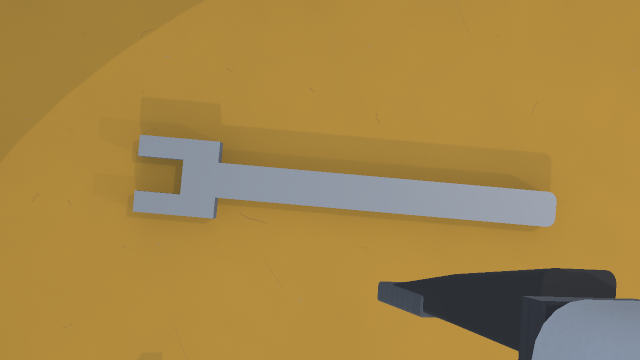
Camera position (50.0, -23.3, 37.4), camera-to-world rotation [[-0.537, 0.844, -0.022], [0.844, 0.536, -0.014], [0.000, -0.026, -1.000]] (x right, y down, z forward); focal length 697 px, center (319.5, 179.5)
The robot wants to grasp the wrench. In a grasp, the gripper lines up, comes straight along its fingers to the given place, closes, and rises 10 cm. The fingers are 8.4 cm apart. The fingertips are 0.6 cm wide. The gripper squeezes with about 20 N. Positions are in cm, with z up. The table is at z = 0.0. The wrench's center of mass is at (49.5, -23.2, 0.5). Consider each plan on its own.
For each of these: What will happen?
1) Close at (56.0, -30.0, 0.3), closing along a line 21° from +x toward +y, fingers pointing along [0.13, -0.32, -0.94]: A finger hits the wrench on the way in.
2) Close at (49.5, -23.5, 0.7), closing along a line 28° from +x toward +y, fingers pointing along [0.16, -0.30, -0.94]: It's held firmly, and lifts cleanly.
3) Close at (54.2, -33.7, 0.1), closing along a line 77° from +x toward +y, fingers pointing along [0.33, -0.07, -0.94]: A finger hits the wrench on the way in.
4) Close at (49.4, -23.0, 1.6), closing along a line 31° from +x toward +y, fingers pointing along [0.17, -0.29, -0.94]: The fingers miss it, and close on air.
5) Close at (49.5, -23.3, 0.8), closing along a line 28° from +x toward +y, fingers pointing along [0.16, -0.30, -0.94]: It's held firmly, and lifts cleanly.
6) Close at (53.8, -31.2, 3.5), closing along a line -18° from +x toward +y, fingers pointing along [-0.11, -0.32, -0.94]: The fingers miss it, and close on air.
